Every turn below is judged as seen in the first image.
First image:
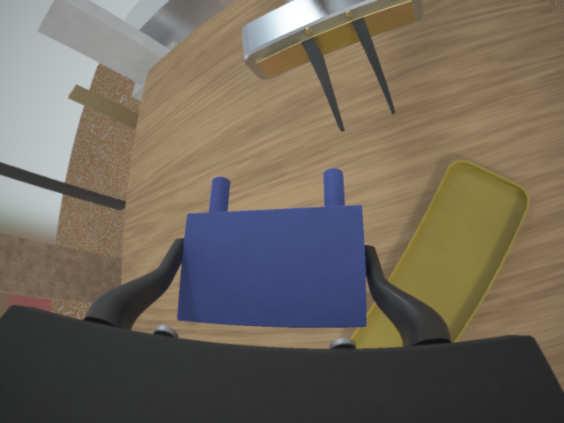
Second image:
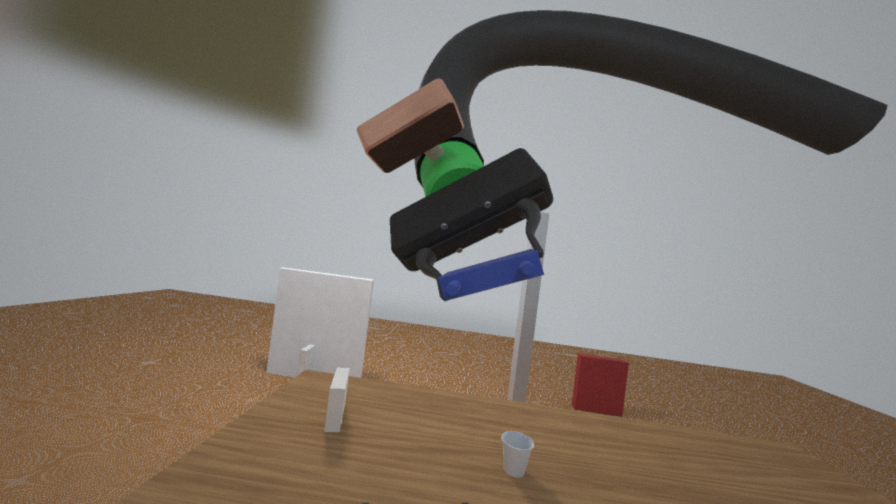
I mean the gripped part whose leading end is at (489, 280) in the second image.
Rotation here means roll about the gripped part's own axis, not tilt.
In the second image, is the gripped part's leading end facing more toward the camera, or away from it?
Toward
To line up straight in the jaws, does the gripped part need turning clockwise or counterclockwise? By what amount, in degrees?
Clockwise, 10 degrees
